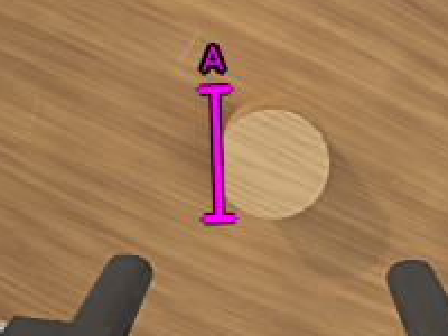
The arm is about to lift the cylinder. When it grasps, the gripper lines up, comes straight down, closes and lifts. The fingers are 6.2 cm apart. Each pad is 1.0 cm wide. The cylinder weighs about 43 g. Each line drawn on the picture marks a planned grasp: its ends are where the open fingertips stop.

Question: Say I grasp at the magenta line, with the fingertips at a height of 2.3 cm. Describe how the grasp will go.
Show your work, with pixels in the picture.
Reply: Open fingertips: [219, 218] and [214, 89]
Way in: clear.
The fingers overlap it by 1.4 cm from their tips.
They meet a corner or a slope.
That's too steep for friction to hold.
Answer: It slips out as the fingers close.
